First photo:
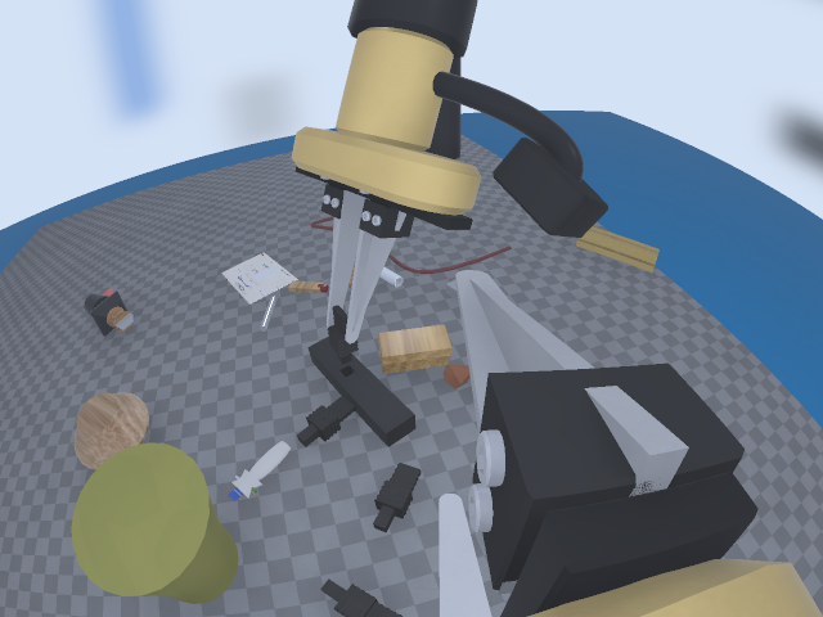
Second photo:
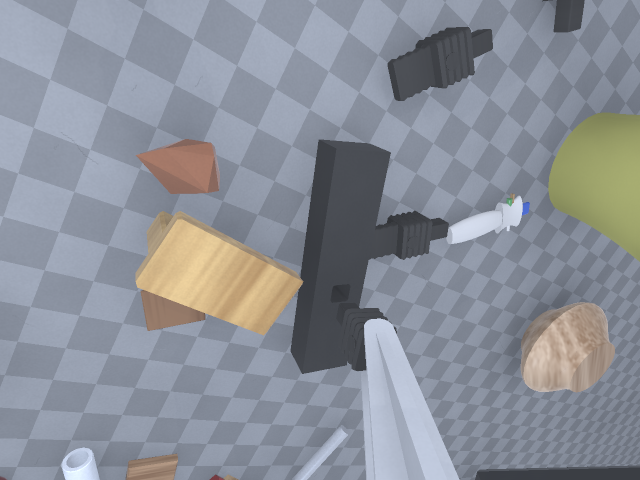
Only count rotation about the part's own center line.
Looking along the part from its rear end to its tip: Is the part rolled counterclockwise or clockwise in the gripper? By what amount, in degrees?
Clockwise, 10.3°

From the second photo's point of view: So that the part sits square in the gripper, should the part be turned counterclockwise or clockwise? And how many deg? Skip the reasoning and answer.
Counterclockwise, 10.3°
